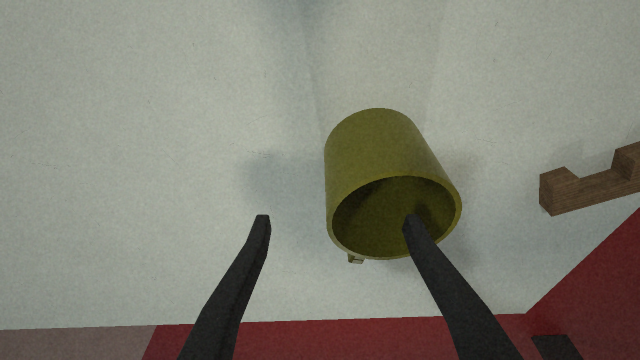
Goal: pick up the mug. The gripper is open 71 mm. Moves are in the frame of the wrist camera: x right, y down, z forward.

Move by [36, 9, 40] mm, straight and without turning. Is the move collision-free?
No.

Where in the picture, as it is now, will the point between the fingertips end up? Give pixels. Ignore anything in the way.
[385, 225]

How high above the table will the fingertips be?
66 mm

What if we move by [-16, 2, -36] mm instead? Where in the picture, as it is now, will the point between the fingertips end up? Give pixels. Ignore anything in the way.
[302, 245]

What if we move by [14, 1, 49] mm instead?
[351, 212]
